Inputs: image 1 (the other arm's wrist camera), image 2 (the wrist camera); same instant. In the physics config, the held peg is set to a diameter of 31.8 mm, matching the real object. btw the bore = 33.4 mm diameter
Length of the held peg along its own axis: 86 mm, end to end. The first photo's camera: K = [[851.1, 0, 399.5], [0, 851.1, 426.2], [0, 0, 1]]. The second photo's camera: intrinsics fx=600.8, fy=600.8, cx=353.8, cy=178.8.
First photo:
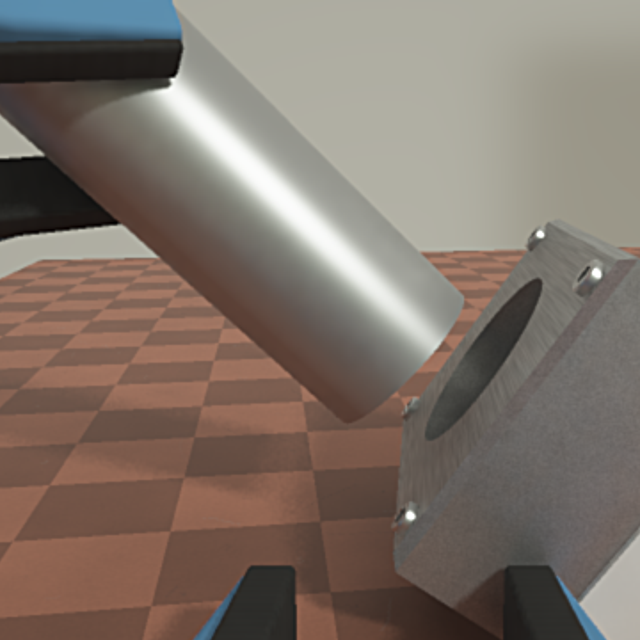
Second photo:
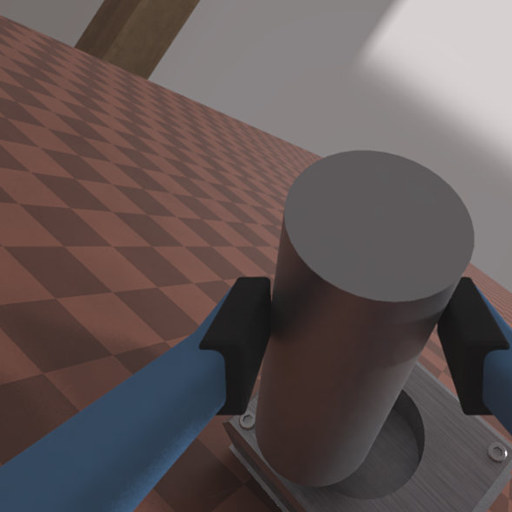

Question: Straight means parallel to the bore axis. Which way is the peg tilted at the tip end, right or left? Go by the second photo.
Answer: Left
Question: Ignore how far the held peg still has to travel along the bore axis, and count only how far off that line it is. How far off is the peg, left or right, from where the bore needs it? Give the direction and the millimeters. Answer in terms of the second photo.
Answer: 13.5 mm left
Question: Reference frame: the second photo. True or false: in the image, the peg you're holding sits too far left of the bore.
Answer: True
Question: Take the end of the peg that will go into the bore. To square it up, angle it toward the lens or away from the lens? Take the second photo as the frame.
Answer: Away from the lens
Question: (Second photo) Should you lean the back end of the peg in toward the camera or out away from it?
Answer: toward
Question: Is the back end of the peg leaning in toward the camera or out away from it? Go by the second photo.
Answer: away
